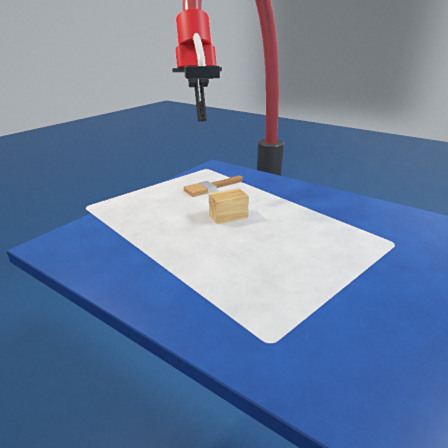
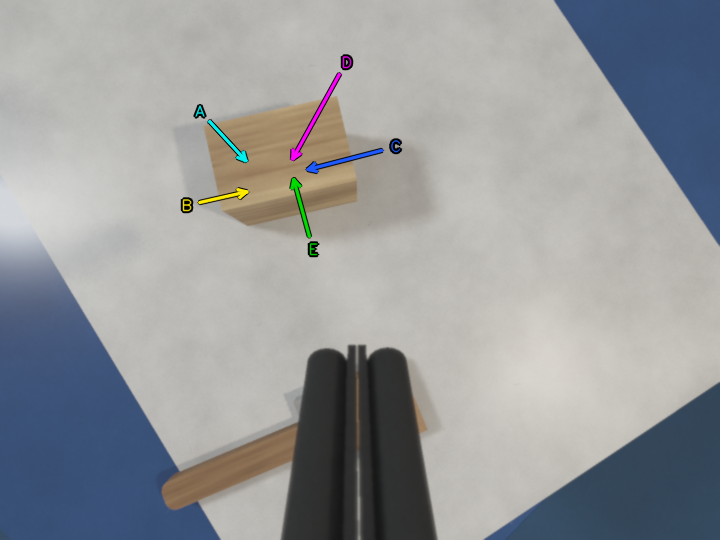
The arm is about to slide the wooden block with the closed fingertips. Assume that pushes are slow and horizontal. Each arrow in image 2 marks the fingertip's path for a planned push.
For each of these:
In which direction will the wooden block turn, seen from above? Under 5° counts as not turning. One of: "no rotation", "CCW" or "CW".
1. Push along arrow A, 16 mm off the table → CCW
